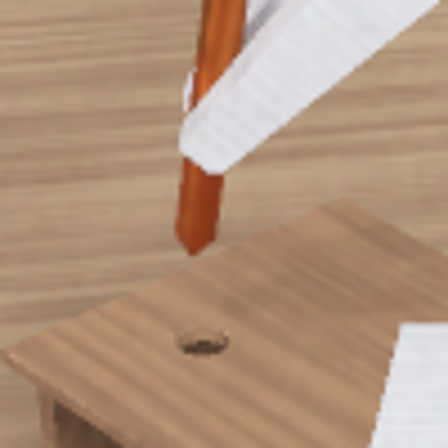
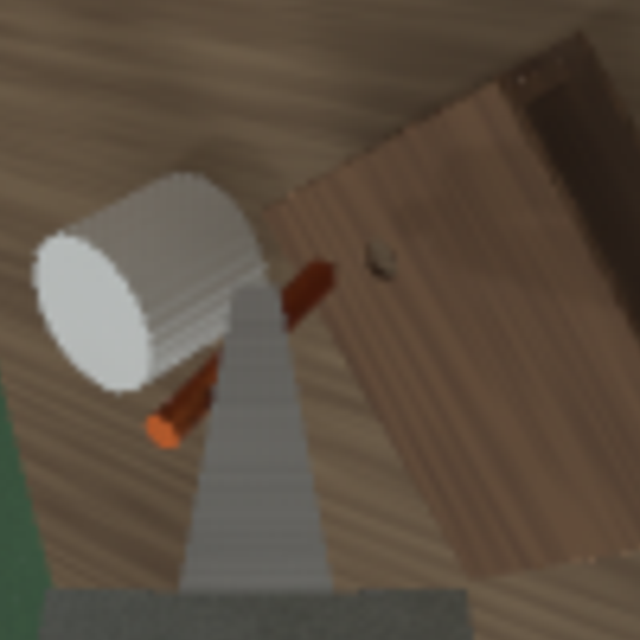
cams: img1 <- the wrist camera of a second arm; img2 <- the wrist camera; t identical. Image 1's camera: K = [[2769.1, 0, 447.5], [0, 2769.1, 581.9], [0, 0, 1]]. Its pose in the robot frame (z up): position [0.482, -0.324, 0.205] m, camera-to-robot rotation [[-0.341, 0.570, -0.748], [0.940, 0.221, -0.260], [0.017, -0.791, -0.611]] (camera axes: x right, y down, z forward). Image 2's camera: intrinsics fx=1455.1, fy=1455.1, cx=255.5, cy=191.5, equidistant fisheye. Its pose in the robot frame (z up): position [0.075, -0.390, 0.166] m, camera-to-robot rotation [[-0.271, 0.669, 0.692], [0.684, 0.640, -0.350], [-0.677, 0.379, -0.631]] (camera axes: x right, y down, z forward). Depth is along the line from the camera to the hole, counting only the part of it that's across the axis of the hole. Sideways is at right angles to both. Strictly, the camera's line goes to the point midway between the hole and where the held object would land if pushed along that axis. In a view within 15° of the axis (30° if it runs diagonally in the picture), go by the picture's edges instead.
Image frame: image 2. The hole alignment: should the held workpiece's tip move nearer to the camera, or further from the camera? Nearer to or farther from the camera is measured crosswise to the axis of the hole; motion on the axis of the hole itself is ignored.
Further
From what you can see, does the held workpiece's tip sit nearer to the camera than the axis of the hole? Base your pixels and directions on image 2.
Yes
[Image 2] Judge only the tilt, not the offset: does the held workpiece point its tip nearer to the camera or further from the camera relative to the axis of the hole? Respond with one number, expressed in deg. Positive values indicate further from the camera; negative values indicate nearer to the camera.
3
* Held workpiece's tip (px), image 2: [332, 264]
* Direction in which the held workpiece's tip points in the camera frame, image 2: [0.56, -0.49, 0.67]
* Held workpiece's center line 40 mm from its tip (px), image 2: [163, 431]
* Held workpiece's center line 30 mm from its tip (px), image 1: [220, 38]
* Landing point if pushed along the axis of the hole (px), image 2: [375, 236]
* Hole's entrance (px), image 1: [202, 340]
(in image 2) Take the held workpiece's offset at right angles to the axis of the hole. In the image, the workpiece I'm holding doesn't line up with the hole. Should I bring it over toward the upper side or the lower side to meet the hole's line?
lower
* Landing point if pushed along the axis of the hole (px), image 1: [195, 324]
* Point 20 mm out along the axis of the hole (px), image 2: [289, 318]
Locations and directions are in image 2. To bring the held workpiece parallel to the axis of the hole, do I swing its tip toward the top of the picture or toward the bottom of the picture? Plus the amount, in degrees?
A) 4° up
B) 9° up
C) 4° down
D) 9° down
D
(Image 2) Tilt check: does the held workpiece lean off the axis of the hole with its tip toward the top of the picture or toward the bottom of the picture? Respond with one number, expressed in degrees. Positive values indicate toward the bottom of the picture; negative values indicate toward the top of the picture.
-9
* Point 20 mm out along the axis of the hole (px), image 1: [196, 196]
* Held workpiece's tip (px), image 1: [192, 254]
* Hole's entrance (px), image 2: [379, 259]
